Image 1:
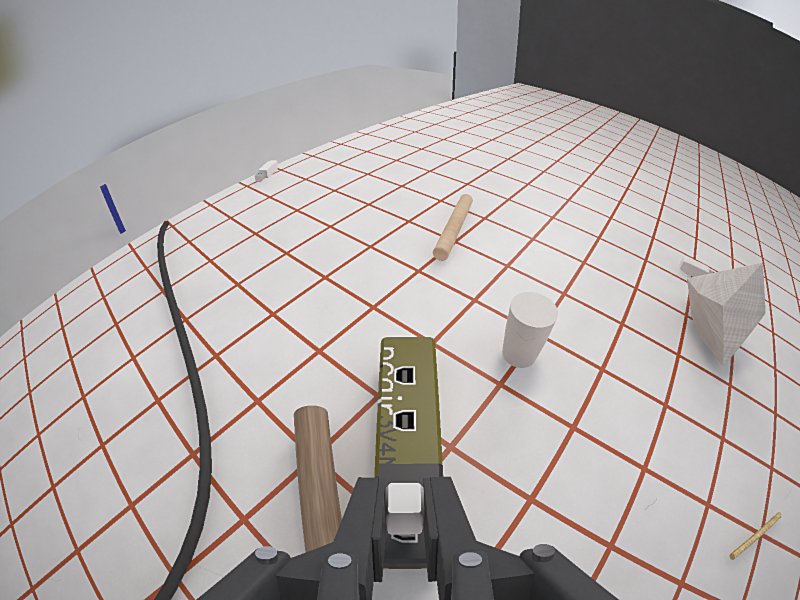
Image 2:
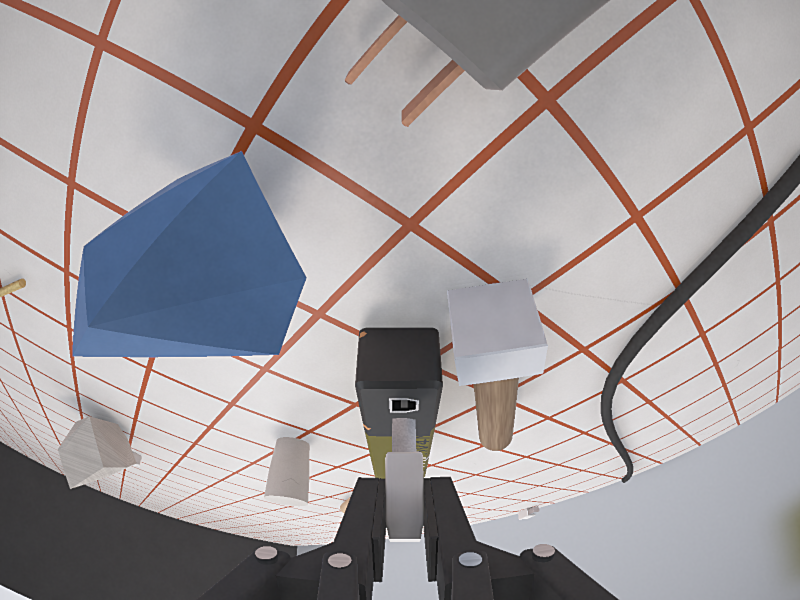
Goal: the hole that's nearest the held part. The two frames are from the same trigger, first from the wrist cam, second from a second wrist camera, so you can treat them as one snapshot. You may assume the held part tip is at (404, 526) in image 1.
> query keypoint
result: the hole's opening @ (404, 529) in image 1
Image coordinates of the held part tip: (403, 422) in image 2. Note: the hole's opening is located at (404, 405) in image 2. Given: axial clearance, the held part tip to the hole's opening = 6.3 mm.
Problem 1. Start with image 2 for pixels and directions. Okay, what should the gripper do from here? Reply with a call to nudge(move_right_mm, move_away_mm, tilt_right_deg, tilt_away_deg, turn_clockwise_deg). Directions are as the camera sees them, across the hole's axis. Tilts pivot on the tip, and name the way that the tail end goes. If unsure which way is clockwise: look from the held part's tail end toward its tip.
nudge(0.1, 0.1, 0, 0, 1)
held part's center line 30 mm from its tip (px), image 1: (404, 505)
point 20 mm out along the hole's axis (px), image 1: (404, 517)
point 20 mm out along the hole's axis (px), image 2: (404, 462)
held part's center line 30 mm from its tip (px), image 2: (404, 513)
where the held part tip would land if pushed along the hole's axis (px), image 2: (403, 405)
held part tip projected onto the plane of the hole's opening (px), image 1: (404, 529)
